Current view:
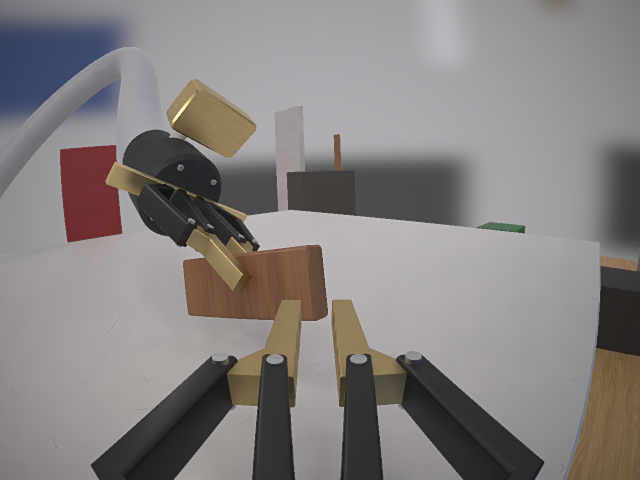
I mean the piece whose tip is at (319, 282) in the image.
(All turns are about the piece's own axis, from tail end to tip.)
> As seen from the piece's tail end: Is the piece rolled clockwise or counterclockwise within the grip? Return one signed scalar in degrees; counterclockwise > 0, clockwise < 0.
-11.8
